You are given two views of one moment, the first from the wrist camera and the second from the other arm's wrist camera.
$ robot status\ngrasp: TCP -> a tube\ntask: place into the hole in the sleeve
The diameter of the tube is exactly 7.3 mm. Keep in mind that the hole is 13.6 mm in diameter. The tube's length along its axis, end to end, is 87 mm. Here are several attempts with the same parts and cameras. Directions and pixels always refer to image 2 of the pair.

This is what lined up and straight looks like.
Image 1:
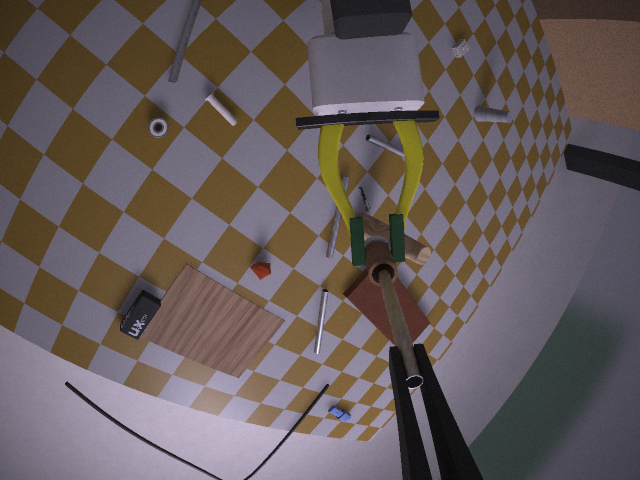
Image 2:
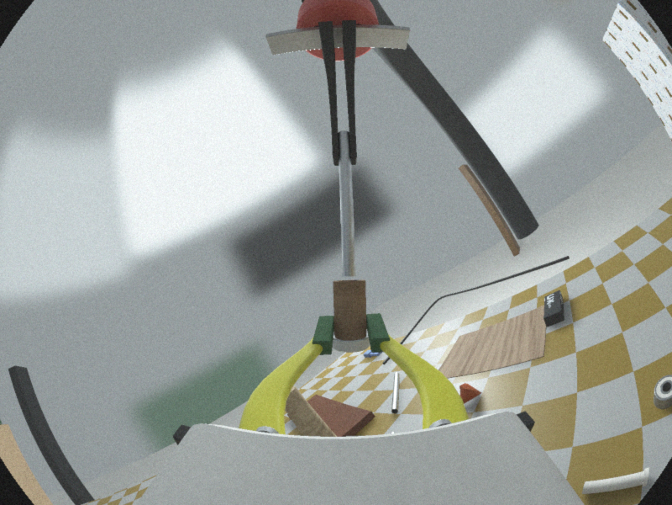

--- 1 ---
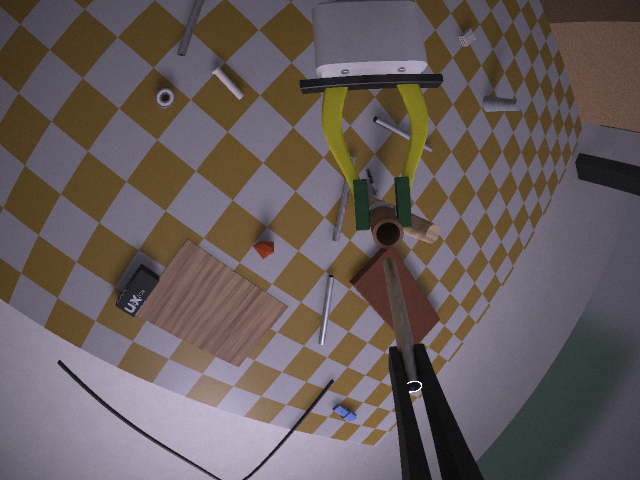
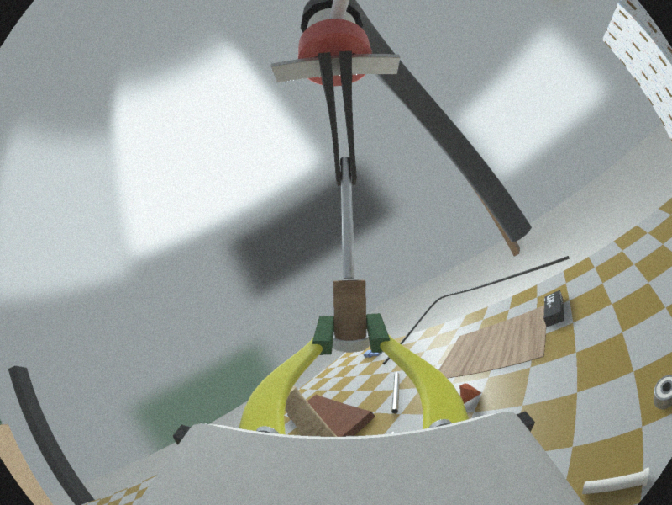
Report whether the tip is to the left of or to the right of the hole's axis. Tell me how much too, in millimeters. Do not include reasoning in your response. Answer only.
Left, 0.2 mm
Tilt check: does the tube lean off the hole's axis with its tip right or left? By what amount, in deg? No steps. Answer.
0°
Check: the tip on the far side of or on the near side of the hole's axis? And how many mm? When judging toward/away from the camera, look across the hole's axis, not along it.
Far side, 17.3 mm
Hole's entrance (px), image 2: (349, 280)
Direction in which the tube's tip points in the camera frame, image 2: [0.01, 0.97, -0.24]

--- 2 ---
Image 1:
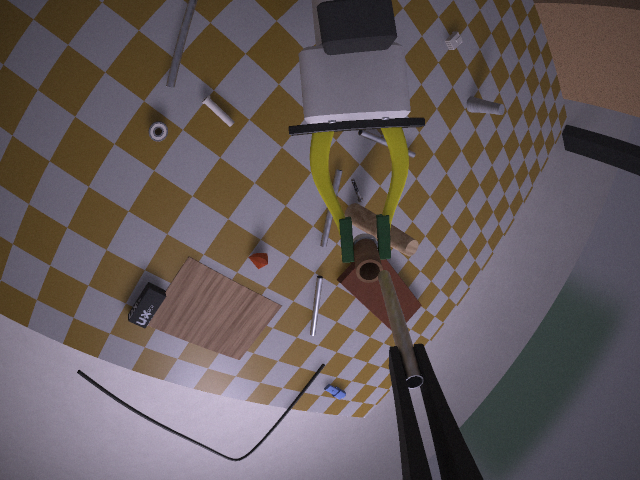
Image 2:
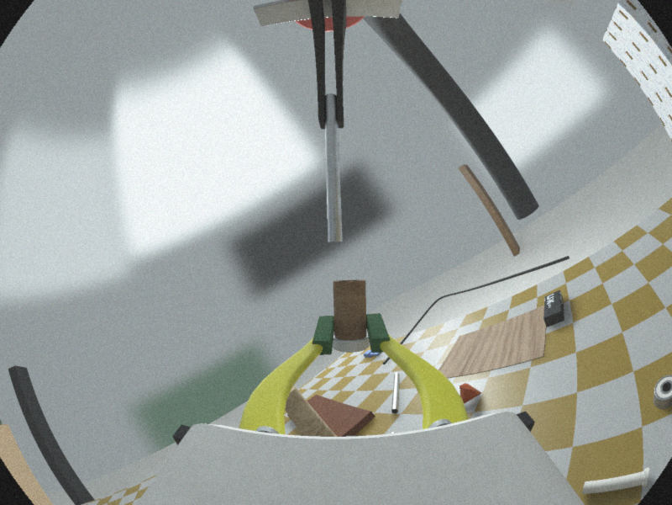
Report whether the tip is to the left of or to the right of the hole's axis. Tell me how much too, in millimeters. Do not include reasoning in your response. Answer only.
Left, 6.8 mm
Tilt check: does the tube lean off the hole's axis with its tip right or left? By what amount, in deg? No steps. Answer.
0°
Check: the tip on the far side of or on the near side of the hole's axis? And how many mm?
Near side, 8.9 mm
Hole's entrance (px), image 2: (349, 280)
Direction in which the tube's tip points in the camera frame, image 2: [0.03, 1.00, 0.00]
